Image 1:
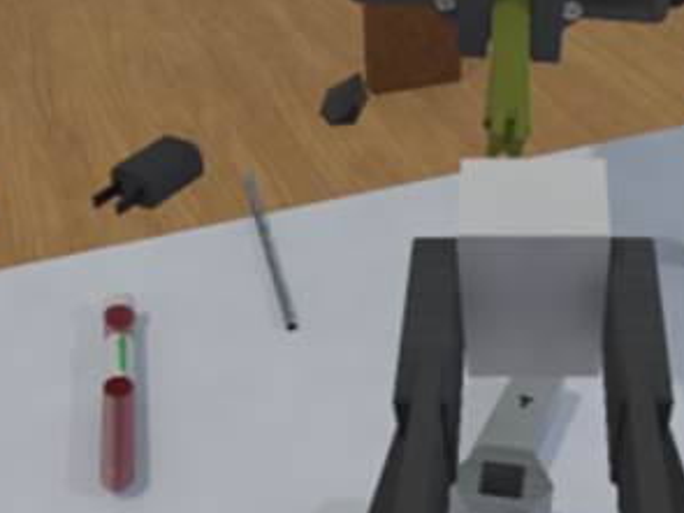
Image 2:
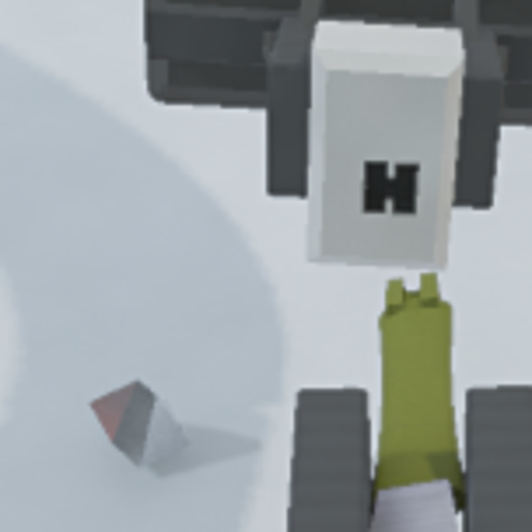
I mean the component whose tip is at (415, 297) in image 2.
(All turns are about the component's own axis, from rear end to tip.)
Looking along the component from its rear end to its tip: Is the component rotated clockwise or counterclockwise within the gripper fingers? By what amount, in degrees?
counterclockwise, 10.1°
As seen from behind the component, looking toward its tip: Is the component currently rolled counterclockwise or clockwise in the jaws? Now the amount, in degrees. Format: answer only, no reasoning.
counterclockwise, 10.1°
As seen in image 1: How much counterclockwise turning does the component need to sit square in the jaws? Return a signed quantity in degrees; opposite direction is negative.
10.1
